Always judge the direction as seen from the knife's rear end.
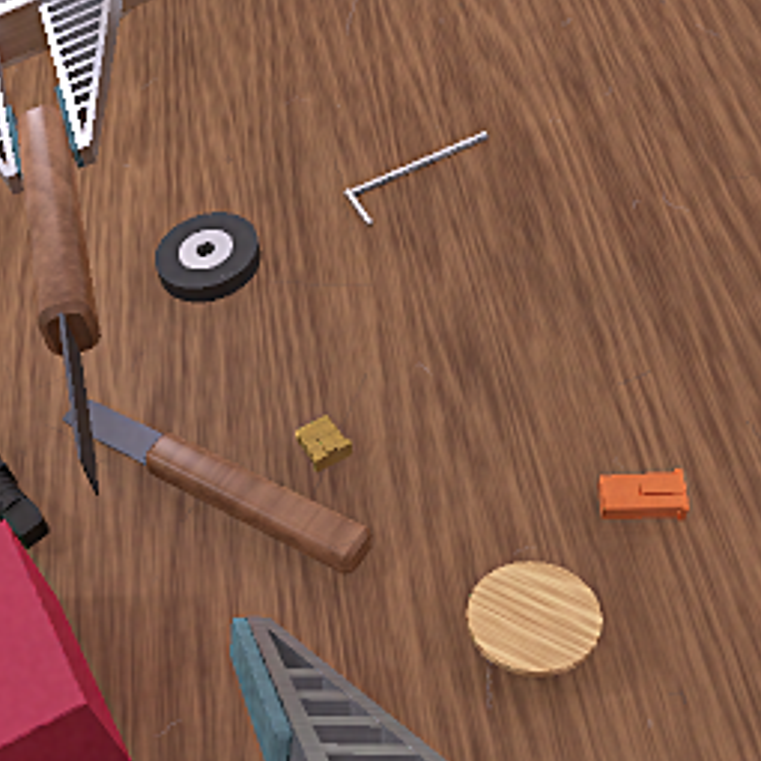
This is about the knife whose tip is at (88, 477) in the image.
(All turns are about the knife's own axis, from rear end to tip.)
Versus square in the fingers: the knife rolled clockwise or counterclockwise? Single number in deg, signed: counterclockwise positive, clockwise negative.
+1
